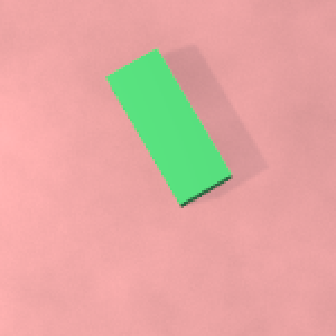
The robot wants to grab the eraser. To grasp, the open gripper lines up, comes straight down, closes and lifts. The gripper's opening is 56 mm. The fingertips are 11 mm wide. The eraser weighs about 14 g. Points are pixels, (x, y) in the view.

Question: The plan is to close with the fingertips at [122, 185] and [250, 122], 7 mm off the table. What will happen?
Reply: It's held firmly, and lifts cleanly.
